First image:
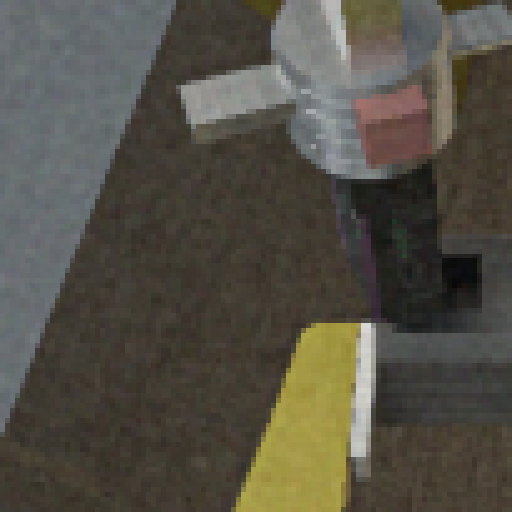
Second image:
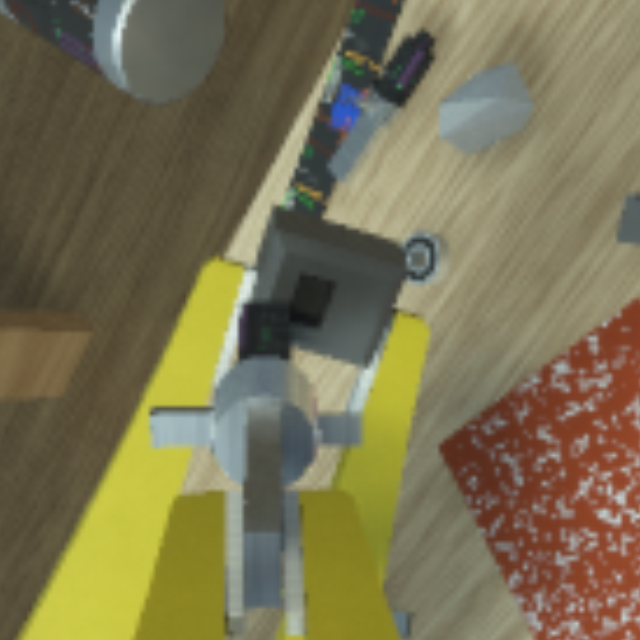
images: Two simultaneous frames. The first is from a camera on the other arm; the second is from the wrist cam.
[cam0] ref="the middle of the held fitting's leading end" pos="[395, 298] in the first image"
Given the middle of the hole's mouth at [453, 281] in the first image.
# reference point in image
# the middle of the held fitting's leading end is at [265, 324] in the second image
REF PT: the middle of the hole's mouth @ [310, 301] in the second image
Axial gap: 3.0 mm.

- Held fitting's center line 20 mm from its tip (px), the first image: [379, 179]
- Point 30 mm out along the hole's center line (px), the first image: [449, 88]
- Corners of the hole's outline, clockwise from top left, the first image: [429, 255], [478, 255], [479, 309], [427, 309]
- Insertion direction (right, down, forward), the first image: [0.00, 0.58, 0.81]
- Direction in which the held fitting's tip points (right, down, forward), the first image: [0.02, 0.55, 0.84]
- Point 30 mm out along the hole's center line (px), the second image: [323, 378]
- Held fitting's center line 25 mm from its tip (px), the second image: [265, 394]
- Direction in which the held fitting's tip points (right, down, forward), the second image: [0.00, -0.57, 0.82]
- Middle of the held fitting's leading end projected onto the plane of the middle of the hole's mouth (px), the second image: [265, 317]
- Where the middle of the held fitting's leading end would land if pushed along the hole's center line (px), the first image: [396, 314]
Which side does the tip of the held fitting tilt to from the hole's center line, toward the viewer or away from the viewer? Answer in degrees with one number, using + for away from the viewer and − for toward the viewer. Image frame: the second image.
-1
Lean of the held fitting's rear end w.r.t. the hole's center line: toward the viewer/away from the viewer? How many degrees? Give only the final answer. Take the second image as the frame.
1 deg away
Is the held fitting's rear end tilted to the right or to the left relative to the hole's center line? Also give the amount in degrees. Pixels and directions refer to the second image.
2 deg left
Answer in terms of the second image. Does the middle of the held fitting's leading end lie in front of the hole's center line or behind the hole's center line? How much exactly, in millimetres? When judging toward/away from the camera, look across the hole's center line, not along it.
1.8 mm behind
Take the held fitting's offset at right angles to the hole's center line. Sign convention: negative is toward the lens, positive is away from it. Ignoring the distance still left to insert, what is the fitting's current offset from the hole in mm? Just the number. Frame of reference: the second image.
1.8
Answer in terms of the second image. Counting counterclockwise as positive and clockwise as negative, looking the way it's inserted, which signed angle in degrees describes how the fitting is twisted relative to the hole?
19°
